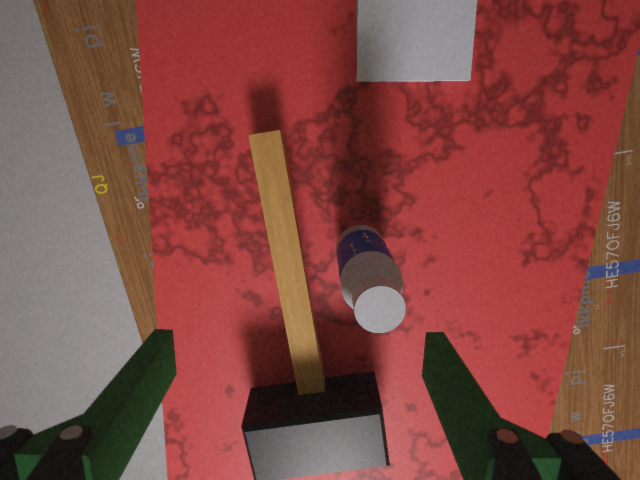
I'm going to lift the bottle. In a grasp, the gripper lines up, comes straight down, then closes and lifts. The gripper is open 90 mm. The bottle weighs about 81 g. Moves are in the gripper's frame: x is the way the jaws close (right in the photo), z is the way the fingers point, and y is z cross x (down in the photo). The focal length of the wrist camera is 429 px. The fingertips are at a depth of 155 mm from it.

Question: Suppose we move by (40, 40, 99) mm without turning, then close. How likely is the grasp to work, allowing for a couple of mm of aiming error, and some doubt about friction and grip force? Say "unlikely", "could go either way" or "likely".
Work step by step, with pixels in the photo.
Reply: Open fingertips: (298, 325) and (445, 327)
Their height above the table: 89 mm
Way in: clear.
The fingers overlap it by 23 mm from their tips.
They meet a corner or a slope.
That's too steep for friction to hold.
Answer: unlikely

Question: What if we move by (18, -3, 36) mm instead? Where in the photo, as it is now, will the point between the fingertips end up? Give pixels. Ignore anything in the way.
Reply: (342, 304)

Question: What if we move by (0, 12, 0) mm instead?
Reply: (299, 383)

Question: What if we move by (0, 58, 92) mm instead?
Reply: (305, 356)
